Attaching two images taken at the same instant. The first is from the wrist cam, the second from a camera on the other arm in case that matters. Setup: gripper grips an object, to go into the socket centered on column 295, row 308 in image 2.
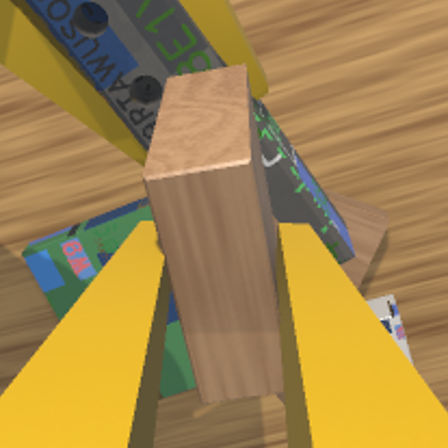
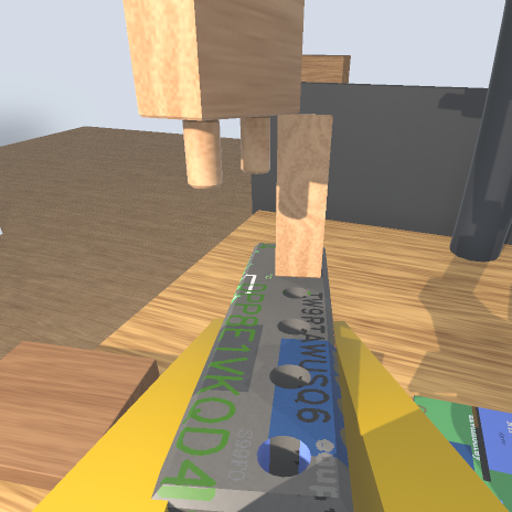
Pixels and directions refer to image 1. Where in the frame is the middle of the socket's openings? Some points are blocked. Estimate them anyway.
(171,124)

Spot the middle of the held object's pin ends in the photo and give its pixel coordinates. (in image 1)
(226,143)

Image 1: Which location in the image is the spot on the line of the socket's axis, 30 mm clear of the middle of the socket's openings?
(163,185)

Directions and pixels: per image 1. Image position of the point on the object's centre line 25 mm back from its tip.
(225,202)

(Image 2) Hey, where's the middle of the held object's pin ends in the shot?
(232,178)

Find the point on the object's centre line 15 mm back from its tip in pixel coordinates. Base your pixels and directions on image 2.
(229,91)

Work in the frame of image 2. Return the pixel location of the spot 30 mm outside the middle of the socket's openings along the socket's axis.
(301,171)

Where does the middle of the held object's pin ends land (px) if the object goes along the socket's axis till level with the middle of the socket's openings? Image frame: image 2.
(237,304)

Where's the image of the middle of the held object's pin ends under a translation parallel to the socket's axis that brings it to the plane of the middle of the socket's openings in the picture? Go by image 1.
(224,91)

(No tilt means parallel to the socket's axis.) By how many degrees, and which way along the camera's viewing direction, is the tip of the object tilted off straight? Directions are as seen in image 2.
2° away from the camera

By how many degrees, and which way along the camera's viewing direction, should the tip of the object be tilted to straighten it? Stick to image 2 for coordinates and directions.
2° toward the camera

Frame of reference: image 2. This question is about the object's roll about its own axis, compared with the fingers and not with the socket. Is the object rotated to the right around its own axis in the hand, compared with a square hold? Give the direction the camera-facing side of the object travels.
yes

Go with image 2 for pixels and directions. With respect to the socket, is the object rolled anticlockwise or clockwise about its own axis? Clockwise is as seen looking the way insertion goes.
clockwise

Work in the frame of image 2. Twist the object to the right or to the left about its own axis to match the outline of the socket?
right

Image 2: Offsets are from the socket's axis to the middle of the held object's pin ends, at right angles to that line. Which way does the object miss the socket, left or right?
left
